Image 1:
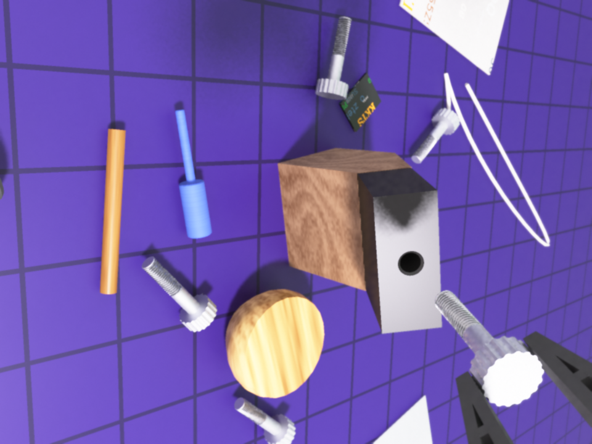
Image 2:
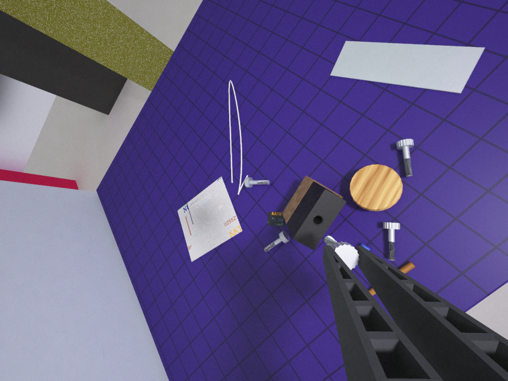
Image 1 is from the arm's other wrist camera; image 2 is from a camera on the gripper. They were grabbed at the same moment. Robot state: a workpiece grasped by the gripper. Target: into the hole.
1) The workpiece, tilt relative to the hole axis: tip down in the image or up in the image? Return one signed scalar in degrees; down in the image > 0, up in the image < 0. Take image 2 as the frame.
+9

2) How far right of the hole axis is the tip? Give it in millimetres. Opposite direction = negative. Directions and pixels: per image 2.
-3.3

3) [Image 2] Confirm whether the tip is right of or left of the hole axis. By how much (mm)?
3.3 mm left

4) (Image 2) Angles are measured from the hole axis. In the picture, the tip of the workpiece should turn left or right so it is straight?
left

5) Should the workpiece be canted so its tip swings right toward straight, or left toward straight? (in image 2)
Left

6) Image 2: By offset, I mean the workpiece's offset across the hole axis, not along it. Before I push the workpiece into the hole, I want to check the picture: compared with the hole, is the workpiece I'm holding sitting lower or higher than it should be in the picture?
lower

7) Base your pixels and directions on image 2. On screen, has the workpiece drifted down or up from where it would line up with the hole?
Down

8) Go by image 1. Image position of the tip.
(444, 299)

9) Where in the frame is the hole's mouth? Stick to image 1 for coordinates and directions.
(410, 263)

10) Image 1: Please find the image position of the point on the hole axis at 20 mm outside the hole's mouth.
(421, 280)

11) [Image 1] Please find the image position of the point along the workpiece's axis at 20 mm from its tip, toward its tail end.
(469, 328)

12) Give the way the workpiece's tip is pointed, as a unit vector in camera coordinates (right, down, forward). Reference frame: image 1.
[-0.18, -0.36, 0.92]

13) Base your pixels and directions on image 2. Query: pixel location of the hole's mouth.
(318, 220)

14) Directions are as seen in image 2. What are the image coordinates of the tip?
(328, 239)

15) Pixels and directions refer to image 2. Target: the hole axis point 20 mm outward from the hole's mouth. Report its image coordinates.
(323, 227)

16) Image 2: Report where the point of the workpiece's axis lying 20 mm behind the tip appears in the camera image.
(334, 246)

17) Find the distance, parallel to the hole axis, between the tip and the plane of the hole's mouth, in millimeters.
46.1 mm

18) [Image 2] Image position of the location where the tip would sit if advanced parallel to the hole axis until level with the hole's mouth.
(315, 222)

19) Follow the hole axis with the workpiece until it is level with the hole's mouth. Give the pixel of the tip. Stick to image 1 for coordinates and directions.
(414, 256)

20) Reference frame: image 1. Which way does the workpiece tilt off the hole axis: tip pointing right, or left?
Left

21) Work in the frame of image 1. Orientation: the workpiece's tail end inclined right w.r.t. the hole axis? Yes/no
Yes
